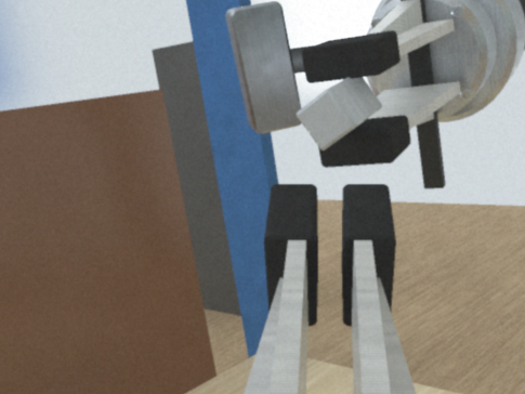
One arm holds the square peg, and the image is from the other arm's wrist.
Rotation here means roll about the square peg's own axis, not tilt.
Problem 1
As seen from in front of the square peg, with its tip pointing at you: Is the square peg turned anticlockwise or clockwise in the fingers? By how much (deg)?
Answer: anticlockwise, 28°

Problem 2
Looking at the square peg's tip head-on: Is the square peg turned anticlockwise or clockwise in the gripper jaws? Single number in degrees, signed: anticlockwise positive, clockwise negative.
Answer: 28

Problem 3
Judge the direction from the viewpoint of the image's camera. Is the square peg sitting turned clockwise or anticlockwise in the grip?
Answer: anticlockwise
